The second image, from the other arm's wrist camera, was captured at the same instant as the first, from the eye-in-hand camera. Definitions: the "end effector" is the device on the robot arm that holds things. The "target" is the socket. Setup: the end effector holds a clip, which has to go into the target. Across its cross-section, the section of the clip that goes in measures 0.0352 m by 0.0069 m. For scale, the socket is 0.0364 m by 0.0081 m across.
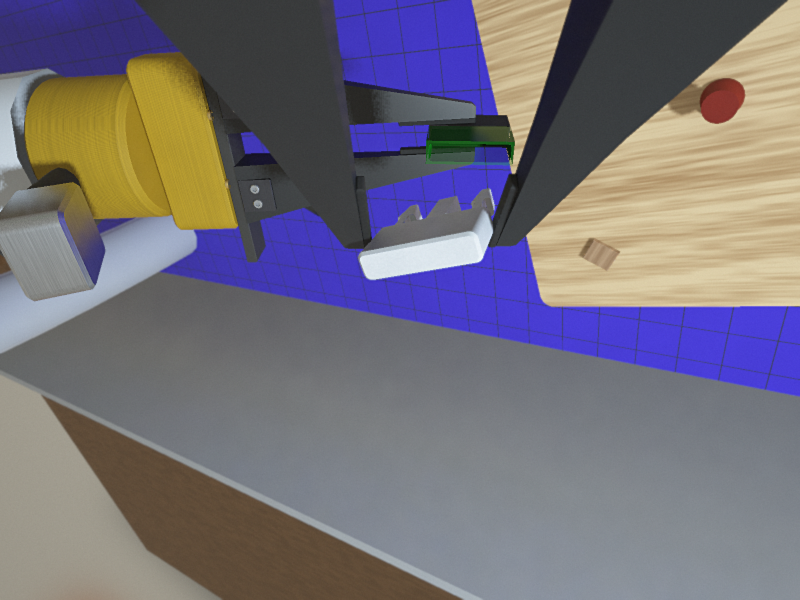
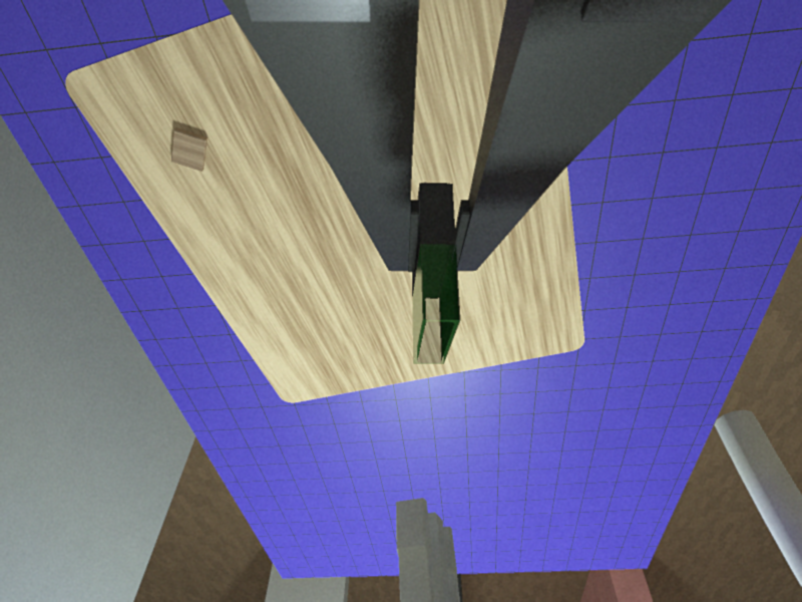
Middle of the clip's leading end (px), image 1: (450, 205)
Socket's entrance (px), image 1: (469, 153)
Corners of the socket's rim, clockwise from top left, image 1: (428, 143), (512, 144), (510, 162), (428, 161)
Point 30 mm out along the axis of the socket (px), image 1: (470, 176)
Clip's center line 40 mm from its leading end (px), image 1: (421, 251)
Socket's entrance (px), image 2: (434, 344)
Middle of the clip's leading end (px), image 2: (426, 516)
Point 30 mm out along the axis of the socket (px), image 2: (437, 444)
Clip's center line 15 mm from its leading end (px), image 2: (431, 583)
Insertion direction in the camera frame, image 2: [0.00, -0.90, 0.43]
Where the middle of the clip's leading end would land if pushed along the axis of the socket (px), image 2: (422, 335)
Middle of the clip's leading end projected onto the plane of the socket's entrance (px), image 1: (452, 162)
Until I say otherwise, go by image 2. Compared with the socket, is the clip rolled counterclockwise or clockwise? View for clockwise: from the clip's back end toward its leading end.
Counterclockwise
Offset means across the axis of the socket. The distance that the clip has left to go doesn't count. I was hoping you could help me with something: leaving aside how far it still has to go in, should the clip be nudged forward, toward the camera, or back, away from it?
back
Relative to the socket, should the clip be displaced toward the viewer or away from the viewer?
Away from the viewer
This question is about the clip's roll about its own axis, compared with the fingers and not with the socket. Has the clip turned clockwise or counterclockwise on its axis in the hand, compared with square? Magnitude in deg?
Counterclockwise, 18°
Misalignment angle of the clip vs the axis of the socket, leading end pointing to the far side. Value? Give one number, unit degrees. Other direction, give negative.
12
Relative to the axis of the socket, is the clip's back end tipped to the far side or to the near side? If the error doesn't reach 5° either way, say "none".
Near side
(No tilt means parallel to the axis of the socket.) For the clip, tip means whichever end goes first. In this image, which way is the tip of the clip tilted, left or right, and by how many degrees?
Left, 4 degrees
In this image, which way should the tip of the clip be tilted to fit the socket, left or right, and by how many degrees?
Right, 4 degrees
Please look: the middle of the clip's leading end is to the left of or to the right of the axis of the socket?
Left
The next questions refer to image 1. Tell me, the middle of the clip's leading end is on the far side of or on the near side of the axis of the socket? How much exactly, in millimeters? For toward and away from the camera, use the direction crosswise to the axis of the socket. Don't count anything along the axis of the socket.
Far side, 3.9 mm
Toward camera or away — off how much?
3.9 mm away from the camera.
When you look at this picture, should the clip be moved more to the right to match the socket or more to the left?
right
